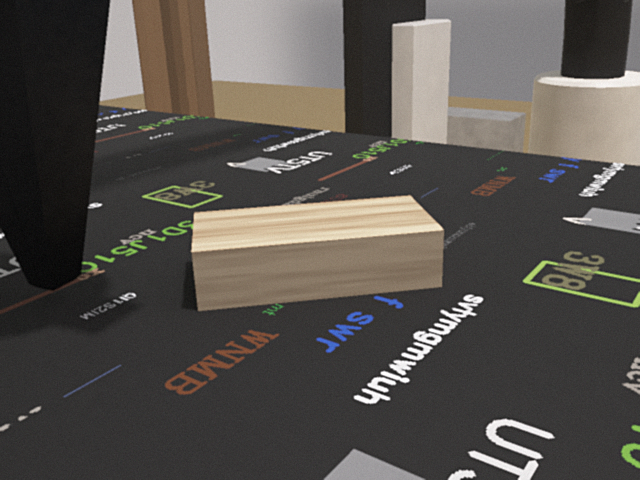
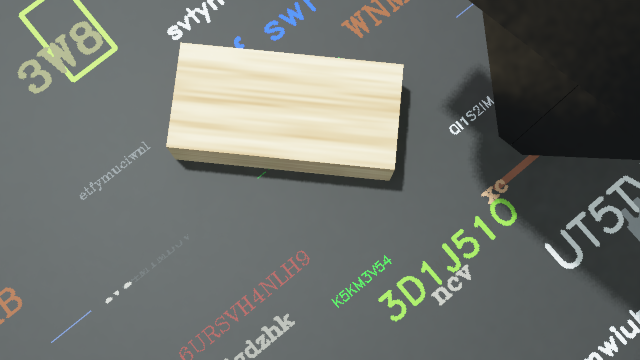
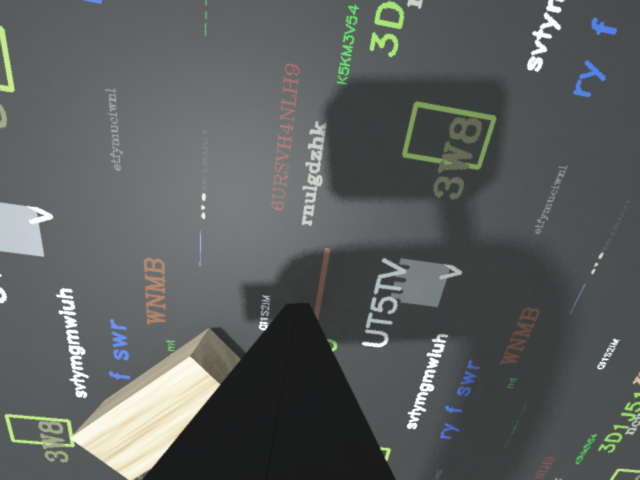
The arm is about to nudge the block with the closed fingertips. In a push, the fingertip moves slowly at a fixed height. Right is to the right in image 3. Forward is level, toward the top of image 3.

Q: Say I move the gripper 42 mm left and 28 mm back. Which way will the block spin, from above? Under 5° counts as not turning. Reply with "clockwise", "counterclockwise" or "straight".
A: straight

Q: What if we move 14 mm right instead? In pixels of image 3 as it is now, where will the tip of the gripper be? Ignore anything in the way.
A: (327, 311)

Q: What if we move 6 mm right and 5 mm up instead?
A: (311, 318)

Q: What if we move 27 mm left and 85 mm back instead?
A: (255, 441)
